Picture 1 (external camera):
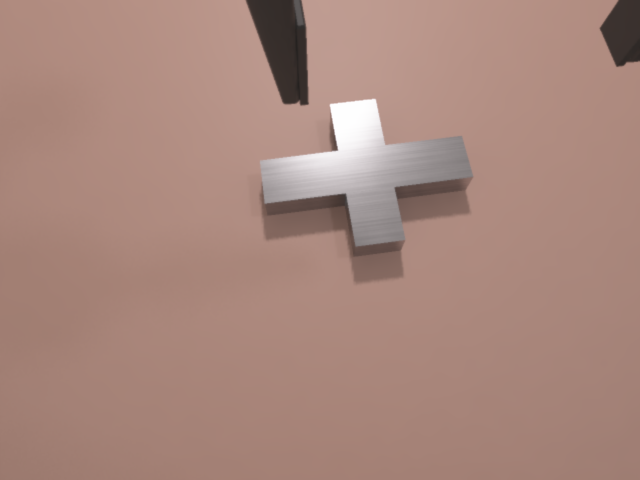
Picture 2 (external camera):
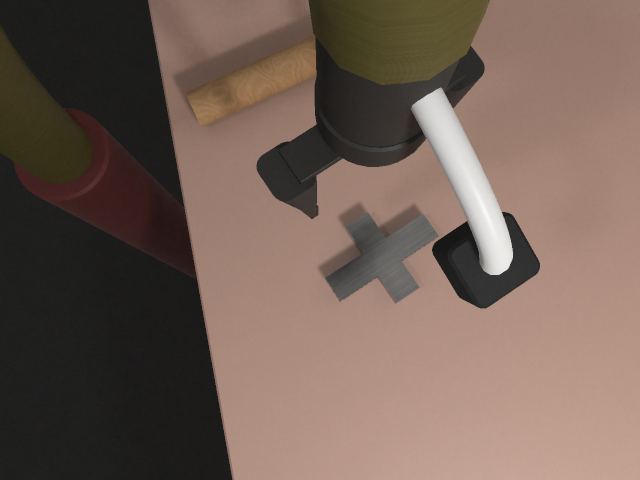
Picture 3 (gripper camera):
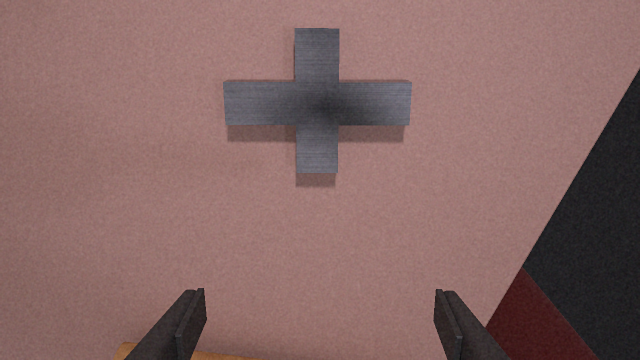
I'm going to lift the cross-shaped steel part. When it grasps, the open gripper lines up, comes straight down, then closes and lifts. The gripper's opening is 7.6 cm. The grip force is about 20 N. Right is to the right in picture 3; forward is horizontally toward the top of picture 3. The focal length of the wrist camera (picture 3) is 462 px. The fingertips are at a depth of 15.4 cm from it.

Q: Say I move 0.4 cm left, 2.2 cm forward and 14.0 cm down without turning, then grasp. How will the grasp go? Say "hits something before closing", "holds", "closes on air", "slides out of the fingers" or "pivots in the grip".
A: holds

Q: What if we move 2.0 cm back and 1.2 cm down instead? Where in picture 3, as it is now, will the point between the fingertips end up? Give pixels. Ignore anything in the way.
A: [320, 332]

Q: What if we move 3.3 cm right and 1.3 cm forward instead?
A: [421, 270]

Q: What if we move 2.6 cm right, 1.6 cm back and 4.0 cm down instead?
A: [383, 284]

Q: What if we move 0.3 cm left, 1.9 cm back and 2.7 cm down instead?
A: [312, 307]
